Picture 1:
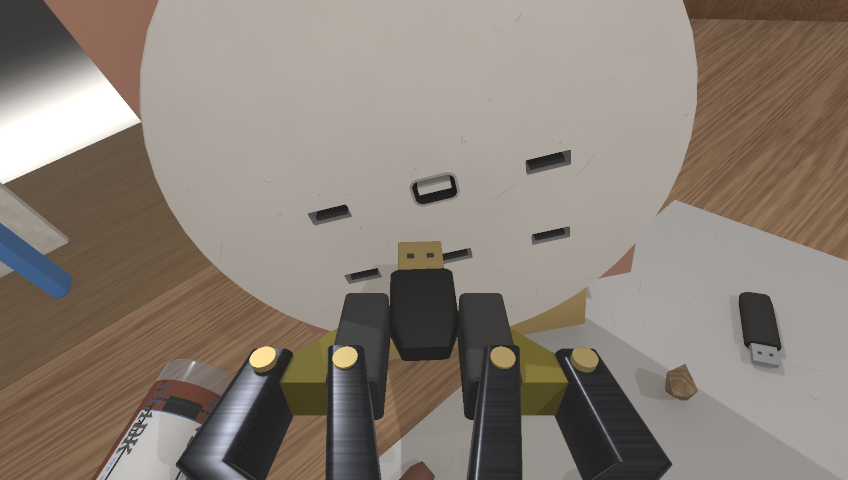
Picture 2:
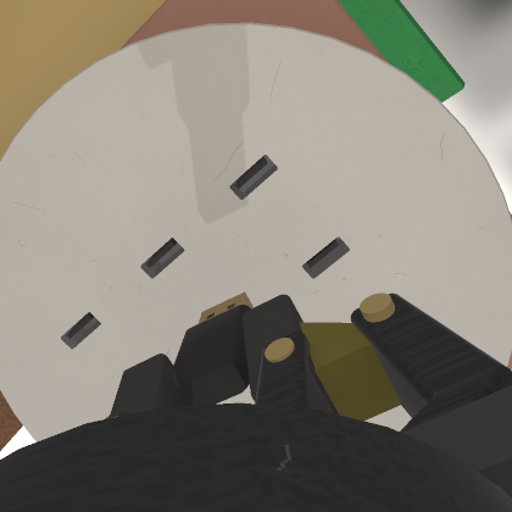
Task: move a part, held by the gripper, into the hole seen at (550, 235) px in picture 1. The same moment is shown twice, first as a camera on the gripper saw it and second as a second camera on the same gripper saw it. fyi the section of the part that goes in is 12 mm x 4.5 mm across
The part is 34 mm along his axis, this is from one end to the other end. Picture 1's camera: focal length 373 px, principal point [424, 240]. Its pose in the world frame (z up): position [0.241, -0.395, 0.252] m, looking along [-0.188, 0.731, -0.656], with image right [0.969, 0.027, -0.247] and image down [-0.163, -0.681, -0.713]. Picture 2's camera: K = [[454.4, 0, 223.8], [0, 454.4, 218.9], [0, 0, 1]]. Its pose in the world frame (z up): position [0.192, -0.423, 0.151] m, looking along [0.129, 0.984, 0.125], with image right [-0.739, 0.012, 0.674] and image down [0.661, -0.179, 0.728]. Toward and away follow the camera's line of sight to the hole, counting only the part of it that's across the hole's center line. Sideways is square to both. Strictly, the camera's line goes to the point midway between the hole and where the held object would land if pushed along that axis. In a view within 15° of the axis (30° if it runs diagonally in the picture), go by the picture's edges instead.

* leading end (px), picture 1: [419, 246]
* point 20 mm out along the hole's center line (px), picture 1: [571, 281]
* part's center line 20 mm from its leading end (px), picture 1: [423, 303]
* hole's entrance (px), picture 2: [80, 330]
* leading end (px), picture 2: [227, 309]
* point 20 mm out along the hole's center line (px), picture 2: [48, 370]
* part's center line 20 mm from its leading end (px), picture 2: [219, 349]
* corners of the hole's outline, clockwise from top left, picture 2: [59, 337], [89, 311], [101, 323], [72, 349]
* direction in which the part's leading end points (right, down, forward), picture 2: [0.08, -0.21, 0.97]
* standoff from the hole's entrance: 11.9 mm
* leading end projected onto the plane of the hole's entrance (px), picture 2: [230, 290]
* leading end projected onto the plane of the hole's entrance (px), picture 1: [418, 220]
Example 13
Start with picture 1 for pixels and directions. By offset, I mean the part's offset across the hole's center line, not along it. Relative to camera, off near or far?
Near
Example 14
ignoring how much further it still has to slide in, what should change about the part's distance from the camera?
make it farther
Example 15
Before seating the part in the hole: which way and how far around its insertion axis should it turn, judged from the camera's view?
counterclockwise 14°
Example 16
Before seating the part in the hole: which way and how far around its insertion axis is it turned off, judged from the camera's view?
clockwise 14°
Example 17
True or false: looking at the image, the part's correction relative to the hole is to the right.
True
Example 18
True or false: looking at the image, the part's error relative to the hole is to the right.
False
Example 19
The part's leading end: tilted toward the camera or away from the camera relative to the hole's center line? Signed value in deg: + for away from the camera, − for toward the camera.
-1
